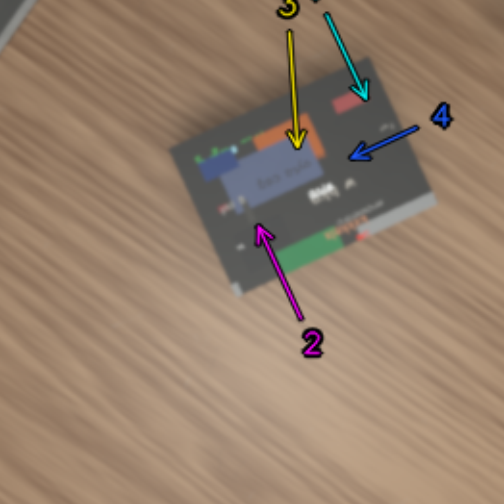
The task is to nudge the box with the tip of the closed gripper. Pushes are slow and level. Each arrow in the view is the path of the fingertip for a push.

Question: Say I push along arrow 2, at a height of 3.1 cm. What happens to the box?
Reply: It slides, and turns clockwise by about 25° (seen from above).
